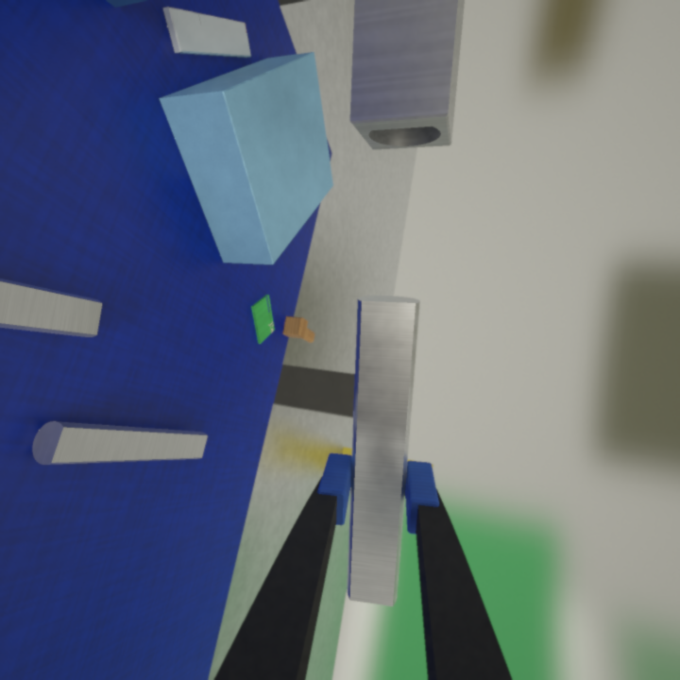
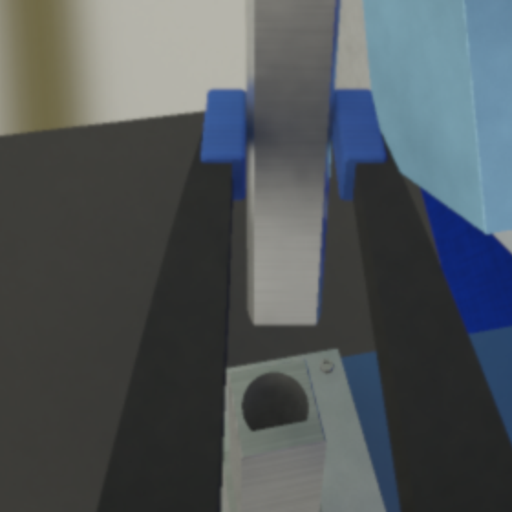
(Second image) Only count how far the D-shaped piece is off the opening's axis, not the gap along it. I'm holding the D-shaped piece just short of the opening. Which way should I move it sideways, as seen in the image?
Left.

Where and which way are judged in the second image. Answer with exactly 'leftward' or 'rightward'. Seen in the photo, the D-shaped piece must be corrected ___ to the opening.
leftward

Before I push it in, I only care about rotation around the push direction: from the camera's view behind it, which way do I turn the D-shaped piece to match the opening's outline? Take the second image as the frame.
Counterclockwise

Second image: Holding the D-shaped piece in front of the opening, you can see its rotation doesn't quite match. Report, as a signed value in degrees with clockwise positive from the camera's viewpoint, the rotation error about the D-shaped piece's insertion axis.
+10.7 degrees

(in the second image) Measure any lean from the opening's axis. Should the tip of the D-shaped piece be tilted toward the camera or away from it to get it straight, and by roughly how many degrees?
Away from the camera, 2.2°

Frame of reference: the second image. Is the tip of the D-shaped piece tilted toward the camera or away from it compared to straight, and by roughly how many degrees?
Toward the camera, 2.2°

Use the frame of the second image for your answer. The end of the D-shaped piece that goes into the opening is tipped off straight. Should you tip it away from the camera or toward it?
away

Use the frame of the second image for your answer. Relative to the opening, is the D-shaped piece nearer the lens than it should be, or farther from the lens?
Farther
